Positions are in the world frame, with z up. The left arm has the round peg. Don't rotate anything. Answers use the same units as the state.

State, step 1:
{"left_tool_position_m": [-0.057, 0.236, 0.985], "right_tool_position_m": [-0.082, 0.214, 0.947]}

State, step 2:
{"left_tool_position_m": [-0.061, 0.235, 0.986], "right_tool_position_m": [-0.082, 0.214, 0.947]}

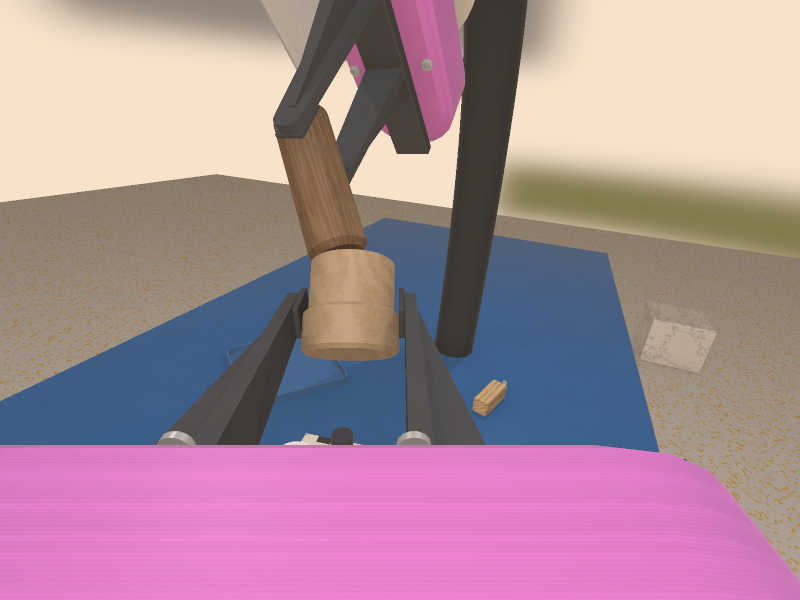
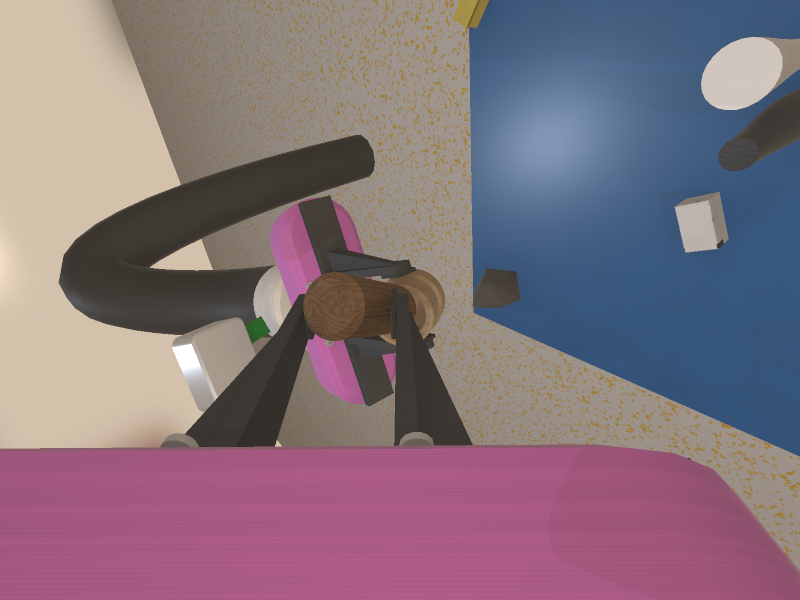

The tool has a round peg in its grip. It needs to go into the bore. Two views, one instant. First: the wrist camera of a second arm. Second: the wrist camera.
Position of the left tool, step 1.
[-0.057, 0.236, 0.985]
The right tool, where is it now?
[-0.082, 0.214, 0.947]
